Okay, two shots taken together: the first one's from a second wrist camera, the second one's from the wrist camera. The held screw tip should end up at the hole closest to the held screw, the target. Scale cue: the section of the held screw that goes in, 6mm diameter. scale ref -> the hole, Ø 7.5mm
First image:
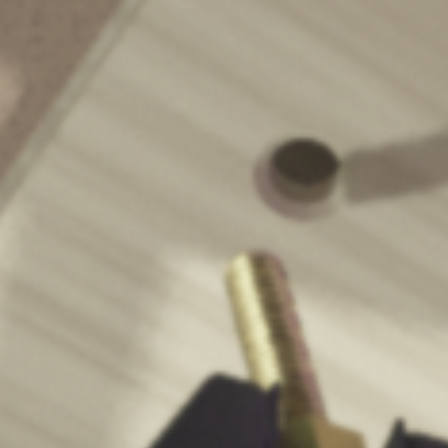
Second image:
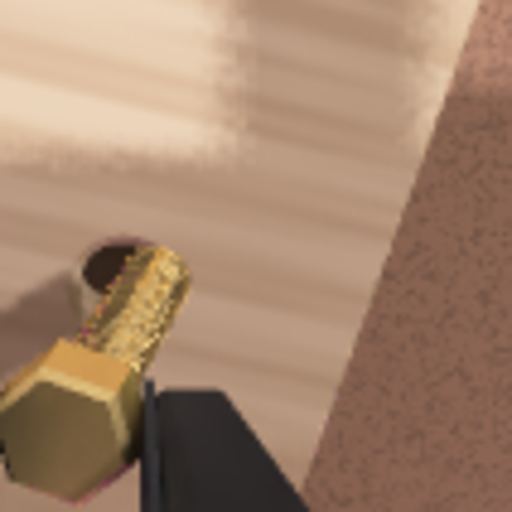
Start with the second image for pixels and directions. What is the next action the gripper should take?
Swing the held screw's back end 16° right and 5° away from the camera, pivoting on its tip. Move the held screw 3.0 mm left and 5.5 mm away from the camera. Then slide it straight in.
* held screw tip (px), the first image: (254, 273)
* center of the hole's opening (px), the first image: (304, 177)
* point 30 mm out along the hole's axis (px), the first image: (283, 350)
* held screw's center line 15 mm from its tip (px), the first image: (283, 381)
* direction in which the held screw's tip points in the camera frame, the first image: [-0.24, -0.64, 0.73]
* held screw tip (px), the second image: (157, 278)
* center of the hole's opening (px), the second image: (122, 286)
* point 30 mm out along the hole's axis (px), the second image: (139, 461)
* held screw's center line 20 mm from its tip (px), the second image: (96, 379)
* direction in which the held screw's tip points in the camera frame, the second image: [0.21, -0.36, 0.91]
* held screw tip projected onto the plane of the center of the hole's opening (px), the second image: (150, 226)
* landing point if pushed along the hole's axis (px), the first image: (262, 218)
